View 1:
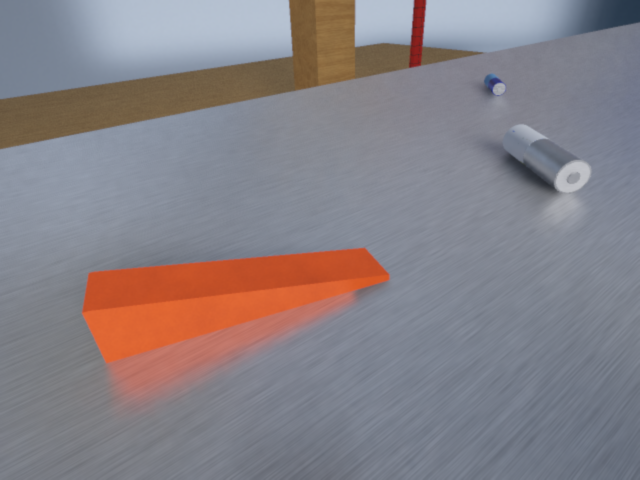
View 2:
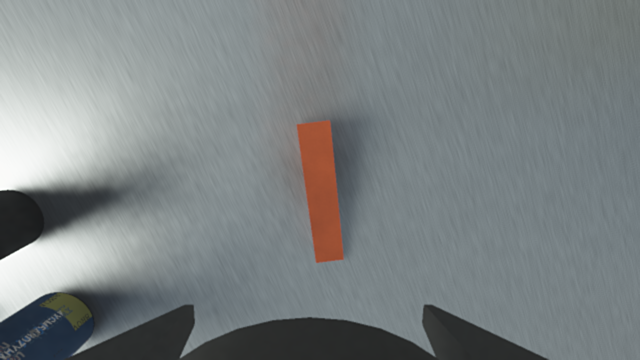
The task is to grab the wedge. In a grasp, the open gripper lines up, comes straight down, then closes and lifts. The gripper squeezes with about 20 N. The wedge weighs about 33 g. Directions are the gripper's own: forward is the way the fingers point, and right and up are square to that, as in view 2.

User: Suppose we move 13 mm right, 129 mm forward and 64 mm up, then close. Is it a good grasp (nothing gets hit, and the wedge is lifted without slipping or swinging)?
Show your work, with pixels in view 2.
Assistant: Open fingertips: [273, 129] and [383, 131]
Their height above the table: 7 mm
Way in: clear.
The fingers overlap it by 17 mm from their tips.
Width at the pads: 23 mm
Once gripped, the pads press on it head-on.
Weight: about 33 g
Center of mass: [319, 177], 37 mm horizontally from the middle of where it's gripped
The pads can hold that.
Answer: Yes

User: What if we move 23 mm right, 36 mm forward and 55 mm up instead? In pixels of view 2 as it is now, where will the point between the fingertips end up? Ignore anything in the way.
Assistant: [363, 153]

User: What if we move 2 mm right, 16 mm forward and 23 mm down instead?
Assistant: [313, 338]
